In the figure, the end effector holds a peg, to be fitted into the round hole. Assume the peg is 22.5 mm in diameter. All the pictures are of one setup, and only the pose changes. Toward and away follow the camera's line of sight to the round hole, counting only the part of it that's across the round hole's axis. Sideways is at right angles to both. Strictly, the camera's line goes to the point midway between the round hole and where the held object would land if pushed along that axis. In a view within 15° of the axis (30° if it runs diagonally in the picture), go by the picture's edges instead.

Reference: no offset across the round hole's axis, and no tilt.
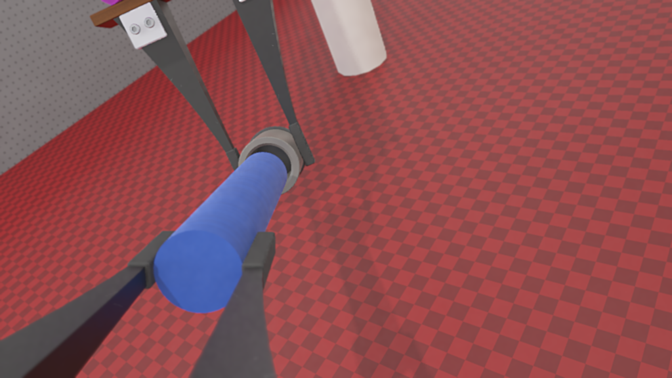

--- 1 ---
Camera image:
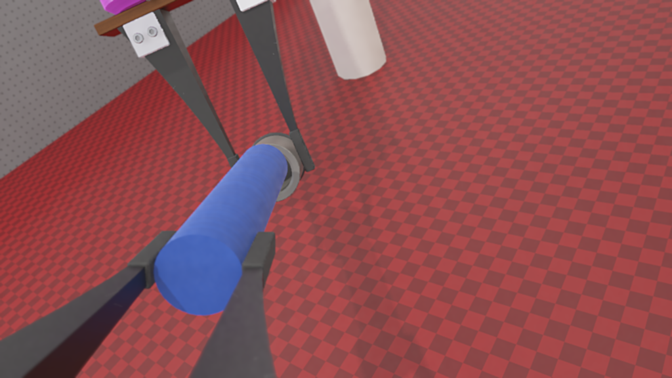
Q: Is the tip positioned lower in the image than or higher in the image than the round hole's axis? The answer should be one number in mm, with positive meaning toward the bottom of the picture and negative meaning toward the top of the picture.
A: -8.1
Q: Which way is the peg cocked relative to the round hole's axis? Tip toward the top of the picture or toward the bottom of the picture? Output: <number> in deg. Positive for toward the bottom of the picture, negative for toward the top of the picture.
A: -2.6
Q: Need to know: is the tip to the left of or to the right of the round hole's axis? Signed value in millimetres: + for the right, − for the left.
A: 0.4
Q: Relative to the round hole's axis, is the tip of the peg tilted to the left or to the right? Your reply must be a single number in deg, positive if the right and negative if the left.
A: 0.2
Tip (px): [264, 167]
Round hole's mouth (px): [269, 173]
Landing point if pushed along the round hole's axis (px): [270, 158]
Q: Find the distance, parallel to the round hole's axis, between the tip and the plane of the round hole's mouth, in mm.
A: Hard to tell from nearly end-on: roughly 7 to 33 mm. A look from the side would settle it.

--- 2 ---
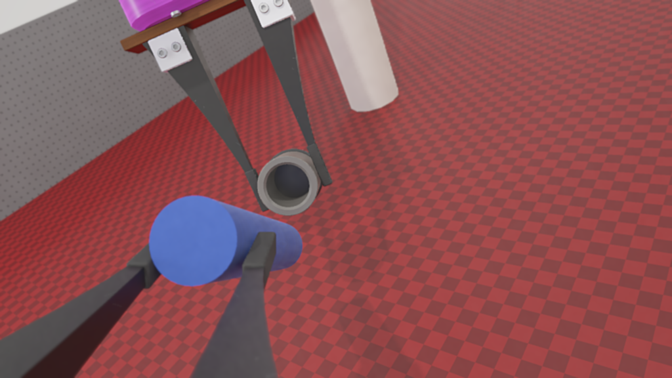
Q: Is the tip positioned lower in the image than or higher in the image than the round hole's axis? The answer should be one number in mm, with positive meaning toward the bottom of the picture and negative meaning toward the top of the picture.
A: 25.7
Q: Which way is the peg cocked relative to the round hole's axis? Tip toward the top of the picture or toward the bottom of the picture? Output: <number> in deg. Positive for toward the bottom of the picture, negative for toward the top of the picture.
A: 16.2
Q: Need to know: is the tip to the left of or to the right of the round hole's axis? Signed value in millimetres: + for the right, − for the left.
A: -1.4
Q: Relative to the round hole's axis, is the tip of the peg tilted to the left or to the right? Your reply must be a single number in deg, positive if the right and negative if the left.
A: 3.3
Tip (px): [279, 246]
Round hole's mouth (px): [287, 186]
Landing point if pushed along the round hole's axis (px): [285, 233]
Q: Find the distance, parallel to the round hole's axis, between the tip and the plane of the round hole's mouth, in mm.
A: Hard to tell from nearly end-on: roughly 9 to 35 mm. A look from the side would settle it.

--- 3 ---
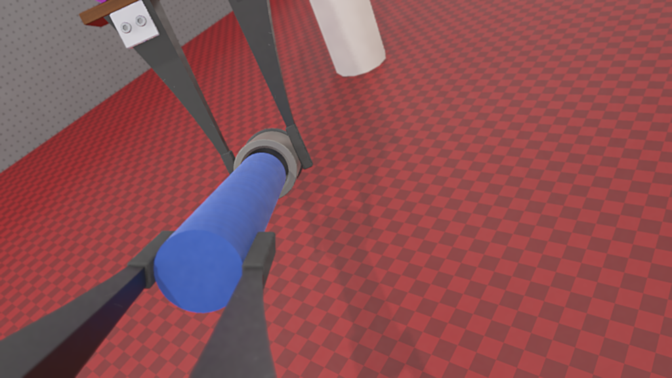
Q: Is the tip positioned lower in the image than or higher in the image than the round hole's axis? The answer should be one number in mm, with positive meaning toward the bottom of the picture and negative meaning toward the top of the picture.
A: 0.3
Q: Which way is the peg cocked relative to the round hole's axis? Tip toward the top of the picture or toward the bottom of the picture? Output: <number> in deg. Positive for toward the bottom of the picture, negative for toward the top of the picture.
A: 0.1
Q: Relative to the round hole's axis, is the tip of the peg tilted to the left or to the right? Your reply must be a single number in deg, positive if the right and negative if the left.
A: -0.2
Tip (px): [262, 175]
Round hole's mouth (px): [265, 170]
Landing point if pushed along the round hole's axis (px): [265, 171]
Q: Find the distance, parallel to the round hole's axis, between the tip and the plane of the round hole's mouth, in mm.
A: Hard to tell from nearly end-on: roughly 0 to 20 mm. A look from the side would settle it.

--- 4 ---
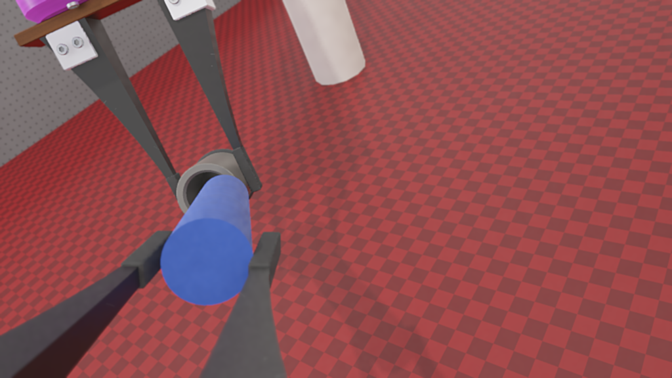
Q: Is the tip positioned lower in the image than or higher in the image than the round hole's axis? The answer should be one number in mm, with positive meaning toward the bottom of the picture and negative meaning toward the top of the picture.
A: 0.3
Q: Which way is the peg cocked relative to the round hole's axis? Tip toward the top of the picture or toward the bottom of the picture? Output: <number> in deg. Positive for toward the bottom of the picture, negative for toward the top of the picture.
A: 6.7
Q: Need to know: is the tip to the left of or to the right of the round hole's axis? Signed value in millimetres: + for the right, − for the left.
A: 8.4
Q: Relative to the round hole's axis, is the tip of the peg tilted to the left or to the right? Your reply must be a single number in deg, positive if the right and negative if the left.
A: -10.8
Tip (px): [224, 198]
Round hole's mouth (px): [209, 195]
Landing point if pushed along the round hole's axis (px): [226, 196]
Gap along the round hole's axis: 3.4 mm

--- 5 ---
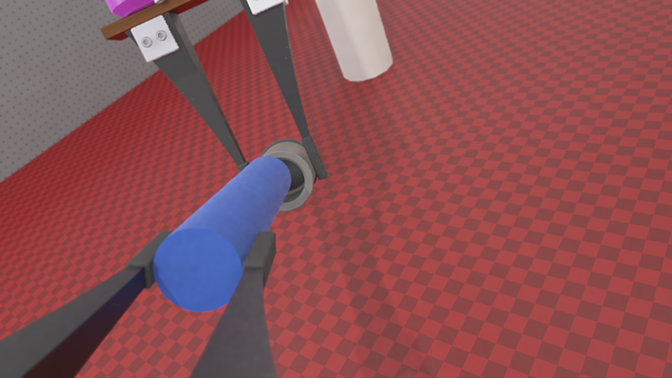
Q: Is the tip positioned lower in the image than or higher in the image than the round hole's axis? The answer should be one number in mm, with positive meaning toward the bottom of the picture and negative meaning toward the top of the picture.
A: -4.6
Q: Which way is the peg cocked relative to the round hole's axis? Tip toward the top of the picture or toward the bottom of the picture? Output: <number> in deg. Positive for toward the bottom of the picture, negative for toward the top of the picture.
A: 1.2
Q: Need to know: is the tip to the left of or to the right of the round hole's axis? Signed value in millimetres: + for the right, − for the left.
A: -5.3
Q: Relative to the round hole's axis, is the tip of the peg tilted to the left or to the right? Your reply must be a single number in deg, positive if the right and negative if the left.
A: 1.1
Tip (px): [267, 179]
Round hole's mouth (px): [282, 181]
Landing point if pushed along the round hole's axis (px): [271, 173]
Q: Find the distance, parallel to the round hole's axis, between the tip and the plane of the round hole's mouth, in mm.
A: Hard to tell from nearly end-on: roughly 0 to 24 mm. A look from the side would settle it.

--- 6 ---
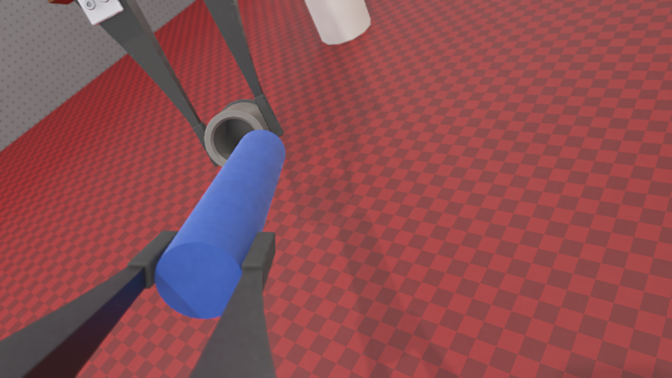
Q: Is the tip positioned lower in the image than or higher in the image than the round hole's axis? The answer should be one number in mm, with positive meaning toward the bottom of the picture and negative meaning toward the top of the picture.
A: 1.0
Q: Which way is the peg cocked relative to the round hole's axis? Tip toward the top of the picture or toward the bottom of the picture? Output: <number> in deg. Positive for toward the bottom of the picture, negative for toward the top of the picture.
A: -3.5
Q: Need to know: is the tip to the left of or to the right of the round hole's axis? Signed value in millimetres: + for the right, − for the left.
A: 16.8
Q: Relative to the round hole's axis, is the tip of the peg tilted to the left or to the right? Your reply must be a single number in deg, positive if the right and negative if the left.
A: -0.1
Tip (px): [261, 152]
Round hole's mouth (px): [235, 141]
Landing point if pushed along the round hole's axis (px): [267, 143]
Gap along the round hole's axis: 22.0 mm

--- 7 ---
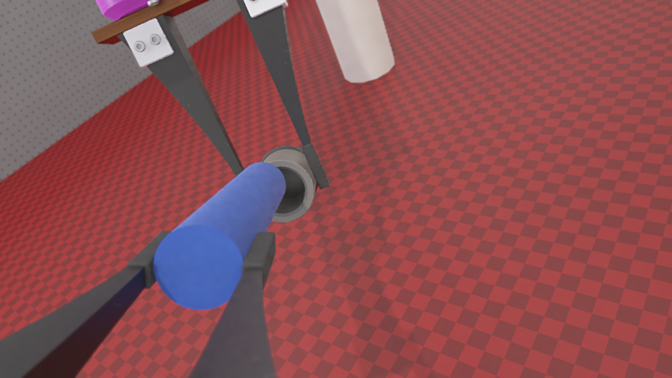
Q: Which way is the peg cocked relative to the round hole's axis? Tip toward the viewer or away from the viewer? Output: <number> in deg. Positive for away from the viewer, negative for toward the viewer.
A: 3.0
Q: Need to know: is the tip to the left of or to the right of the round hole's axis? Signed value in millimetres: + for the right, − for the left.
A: -9.8
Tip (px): [262, 185]
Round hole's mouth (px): [281, 192]
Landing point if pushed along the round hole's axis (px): [263, 183]
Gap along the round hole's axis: 2.7 mm
